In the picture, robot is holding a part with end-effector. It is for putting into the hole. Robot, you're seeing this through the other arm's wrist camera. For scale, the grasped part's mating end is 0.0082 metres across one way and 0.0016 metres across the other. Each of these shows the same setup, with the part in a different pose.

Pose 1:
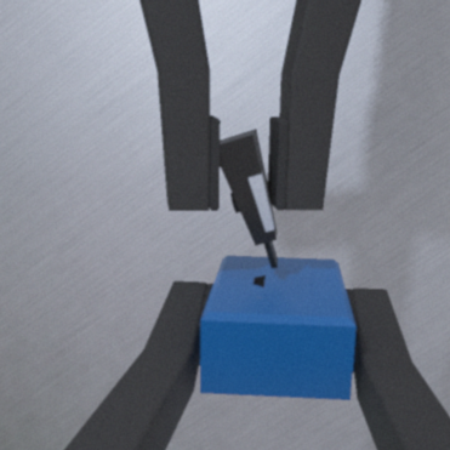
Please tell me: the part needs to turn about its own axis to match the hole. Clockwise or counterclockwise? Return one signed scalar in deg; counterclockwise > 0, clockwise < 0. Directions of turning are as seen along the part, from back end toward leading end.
0.2

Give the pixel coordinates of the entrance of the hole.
x=259, y=280

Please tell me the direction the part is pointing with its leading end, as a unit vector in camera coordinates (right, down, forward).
[0.30, 0.92, 0.25]

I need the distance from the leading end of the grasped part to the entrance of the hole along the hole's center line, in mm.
3.6 mm

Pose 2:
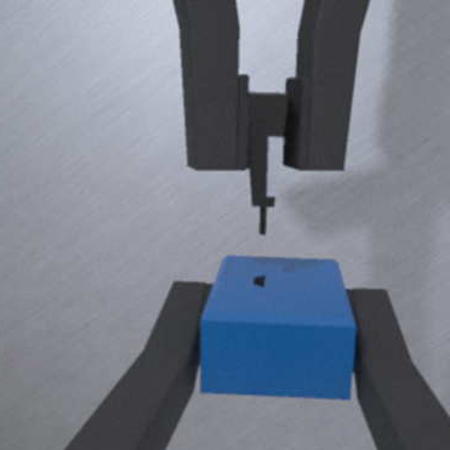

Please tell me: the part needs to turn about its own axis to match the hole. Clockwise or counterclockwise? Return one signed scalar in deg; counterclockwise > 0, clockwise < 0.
0.0

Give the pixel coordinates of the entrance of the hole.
x=259, y=280

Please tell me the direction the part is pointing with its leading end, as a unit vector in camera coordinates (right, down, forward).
[-0.02, 0.96, 0.29]

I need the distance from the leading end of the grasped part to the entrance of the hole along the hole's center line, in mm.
11.7 mm

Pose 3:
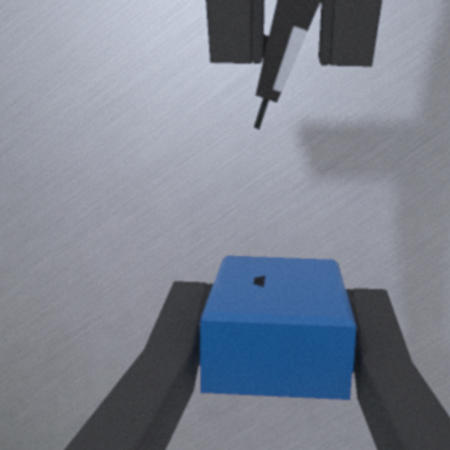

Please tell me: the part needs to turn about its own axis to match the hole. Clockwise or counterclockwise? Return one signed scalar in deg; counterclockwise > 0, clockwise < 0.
-1.2

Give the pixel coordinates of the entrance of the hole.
x=259, y=280

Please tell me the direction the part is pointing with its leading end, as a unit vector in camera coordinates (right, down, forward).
[-0.31, 0.90, 0.31]

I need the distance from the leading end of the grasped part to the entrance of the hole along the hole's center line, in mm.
35.0 mm

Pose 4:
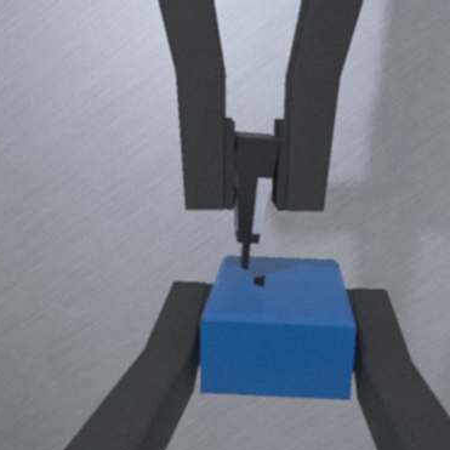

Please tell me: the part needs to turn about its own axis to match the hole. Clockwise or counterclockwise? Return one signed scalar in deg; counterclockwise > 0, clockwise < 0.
-7.5

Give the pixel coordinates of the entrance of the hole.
x=259, y=280

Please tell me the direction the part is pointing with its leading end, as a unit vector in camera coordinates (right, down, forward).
[-0.09, 0.96, 0.27]

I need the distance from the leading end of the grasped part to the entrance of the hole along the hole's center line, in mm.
2.5 mm

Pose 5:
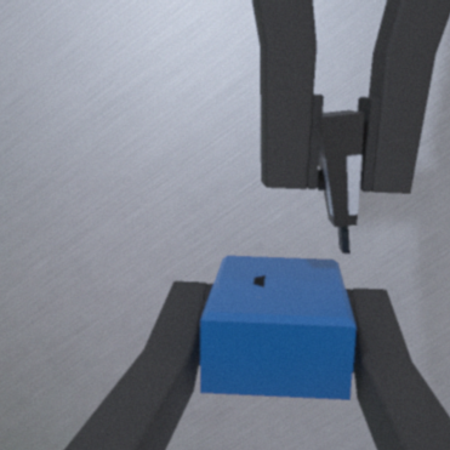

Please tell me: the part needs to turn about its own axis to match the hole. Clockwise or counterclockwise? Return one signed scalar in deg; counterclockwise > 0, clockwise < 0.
-4.7

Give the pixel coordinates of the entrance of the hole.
x=259, y=280

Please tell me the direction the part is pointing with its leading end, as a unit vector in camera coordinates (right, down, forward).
[0.10, 0.96, 0.27]

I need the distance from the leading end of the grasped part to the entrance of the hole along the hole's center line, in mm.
8.1 mm

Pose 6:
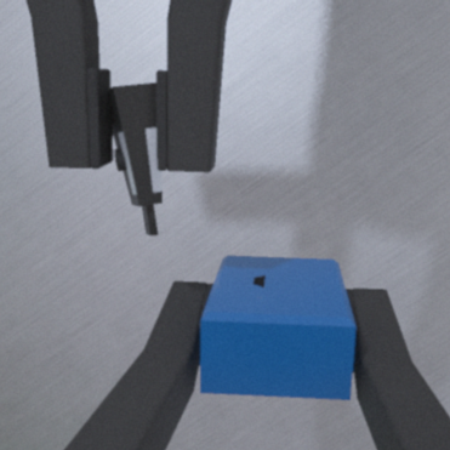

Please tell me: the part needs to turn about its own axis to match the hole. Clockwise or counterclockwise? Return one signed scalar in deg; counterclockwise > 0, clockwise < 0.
-21.8

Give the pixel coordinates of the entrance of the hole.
x=259, y=280

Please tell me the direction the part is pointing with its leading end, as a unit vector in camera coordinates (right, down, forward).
[0.13, 0.97, 0.19]

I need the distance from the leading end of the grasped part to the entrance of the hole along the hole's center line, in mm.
12.5 mm

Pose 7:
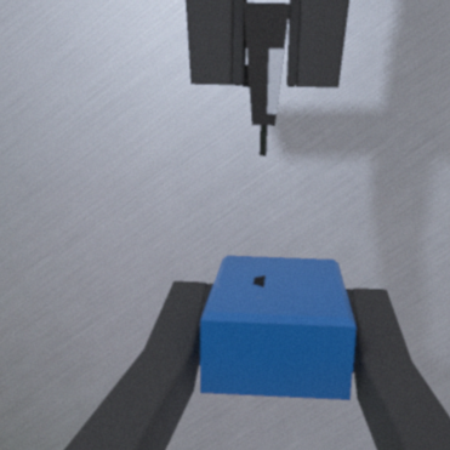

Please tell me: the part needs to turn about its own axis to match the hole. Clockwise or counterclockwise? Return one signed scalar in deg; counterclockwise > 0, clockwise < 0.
0.0

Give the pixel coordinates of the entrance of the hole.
x=259, y=280

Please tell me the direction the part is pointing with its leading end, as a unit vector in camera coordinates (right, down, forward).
[-0.02, 0.96, 0.29]

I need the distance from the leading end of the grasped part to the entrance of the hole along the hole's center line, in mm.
29.3 mm

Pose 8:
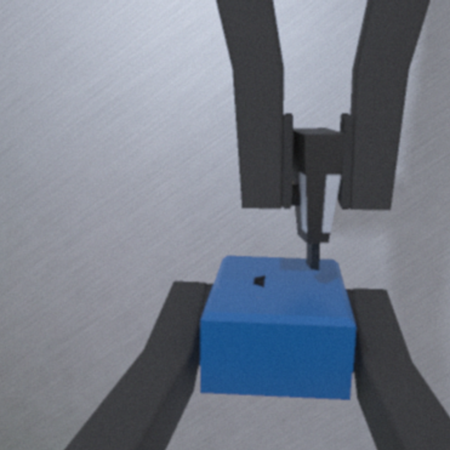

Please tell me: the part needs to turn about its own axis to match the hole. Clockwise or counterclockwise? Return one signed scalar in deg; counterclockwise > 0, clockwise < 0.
-11.8

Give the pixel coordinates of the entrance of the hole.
x=259, y=280

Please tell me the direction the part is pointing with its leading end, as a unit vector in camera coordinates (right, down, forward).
[0.00, 0.96, 0.29]

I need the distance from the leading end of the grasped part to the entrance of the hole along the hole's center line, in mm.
4.1 mm
